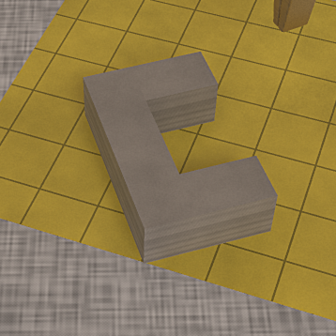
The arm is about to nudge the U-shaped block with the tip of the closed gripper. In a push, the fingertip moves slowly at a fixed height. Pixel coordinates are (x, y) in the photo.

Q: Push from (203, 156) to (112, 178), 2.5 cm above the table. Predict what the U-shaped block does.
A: It slides, and turns clockwise by about 30° (seen from above).
